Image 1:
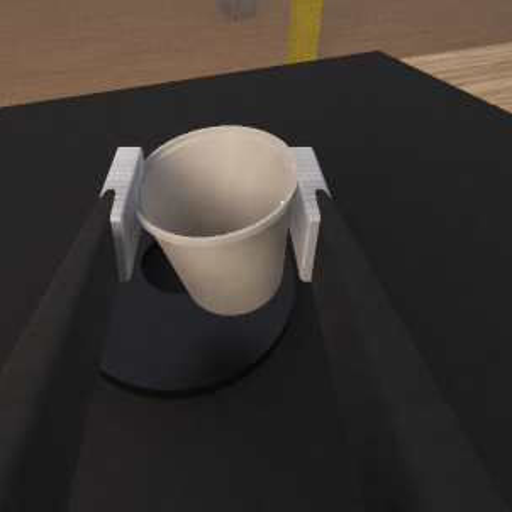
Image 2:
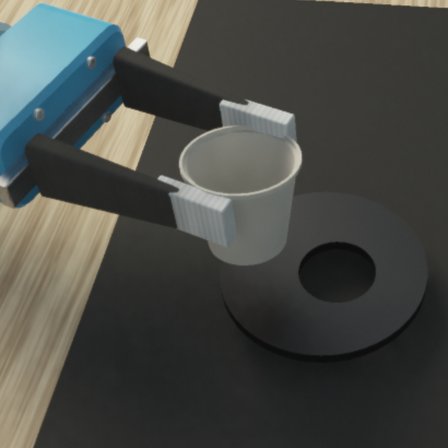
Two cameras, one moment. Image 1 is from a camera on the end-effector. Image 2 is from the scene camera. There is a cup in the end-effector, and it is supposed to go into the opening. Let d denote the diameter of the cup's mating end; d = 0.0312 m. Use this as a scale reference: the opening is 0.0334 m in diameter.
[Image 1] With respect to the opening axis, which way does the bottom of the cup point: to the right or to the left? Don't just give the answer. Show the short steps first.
Bottom at [233, 269]
30 mm back along its center line: [218, 200]
If it were straight, that would be at [233, 195]
The difference has a component of 15.4 px to the left
At about 3.5 px/mm, that's 15.4 / 3.5 = 4.4 mm
Its upper end leans asin(4.4 / 30) = 8° that way, so its bottom points to the right
Final answer: right
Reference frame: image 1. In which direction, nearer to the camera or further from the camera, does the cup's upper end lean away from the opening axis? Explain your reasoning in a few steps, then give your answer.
If it were straight, the cup would be seen about 41° from end-on
It's seen about 38° from end-on
Its upper end leans 41 - 38 = 3° nearer to the camera, so its bottom points further from the camera
Final answer: nearer
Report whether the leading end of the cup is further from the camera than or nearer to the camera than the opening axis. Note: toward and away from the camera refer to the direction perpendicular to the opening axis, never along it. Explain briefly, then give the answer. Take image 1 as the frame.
Image 1: bottom at [233, 269], opening at [181, 259]
Image 2: bottom at [247, 239], opening at [337, 271]
Let g be the gap along the axis, d the offset away from image 1's camera, and s the offset to the right in image 1
s ≈ 18.6 mm
In image 1 it looks -4.6 mm out along the axis: 0.68 g + 0.73 d - 0.05 s = -4.6
In image 2 it looks 13.6 mm out along the axis: 0.62 g - 0.31 d - 0.72 s = 13.6
Solving: g = 28.0 mm, d = -31.1 mm
Final answer: nearer
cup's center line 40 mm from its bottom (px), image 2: [240, 158]
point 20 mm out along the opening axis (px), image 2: [336, 241]
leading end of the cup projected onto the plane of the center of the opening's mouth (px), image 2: [253, 282]
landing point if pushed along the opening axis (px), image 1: [233, 325]
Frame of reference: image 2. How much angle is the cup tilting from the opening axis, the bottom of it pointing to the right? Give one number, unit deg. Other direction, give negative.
-1
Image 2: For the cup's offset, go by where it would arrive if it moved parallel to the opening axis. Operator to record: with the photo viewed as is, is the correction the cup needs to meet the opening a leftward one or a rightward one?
Rightward
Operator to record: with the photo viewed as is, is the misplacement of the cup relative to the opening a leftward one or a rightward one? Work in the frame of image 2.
Leftward
